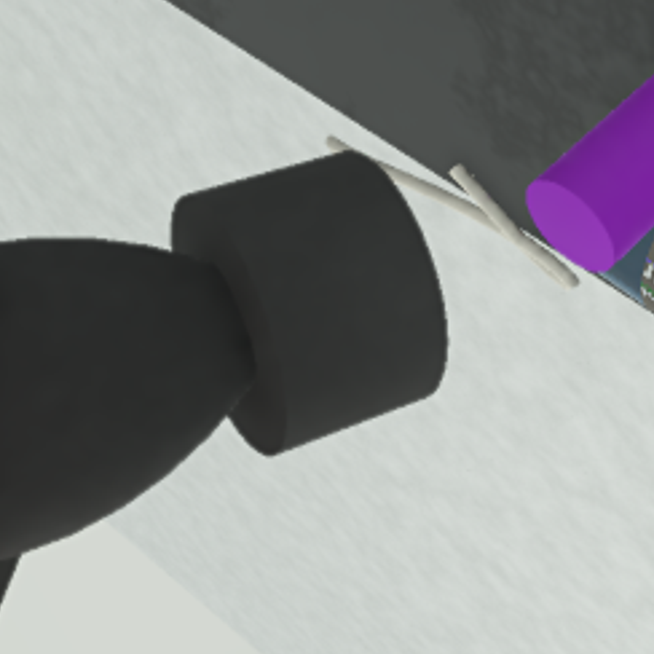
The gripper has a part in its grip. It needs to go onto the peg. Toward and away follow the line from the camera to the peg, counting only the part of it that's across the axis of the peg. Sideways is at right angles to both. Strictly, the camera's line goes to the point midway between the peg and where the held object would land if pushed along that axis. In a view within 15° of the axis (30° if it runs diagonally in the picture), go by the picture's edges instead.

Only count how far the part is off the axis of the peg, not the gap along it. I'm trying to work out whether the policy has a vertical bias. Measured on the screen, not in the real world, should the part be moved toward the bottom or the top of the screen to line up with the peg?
Bottom
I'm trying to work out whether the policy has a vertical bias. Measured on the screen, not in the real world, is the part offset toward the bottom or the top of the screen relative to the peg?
Top
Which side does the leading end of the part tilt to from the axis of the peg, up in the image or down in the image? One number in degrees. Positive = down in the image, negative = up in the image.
21
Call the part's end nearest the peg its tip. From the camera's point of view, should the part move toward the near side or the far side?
Toward the near side.
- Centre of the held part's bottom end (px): [385, 275]
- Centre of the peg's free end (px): [569, 227]
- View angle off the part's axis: 69 degrees
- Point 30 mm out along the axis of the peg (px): [301, 475]
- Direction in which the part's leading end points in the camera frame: [0.80, -0.29, 0.53]
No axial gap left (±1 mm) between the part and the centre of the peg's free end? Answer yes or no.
No
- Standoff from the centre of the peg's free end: 12.8 mm
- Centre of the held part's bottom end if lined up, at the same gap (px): [463, 325]
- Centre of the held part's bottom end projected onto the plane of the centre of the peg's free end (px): [492, 181]
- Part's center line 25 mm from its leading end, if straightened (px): [141, 487]
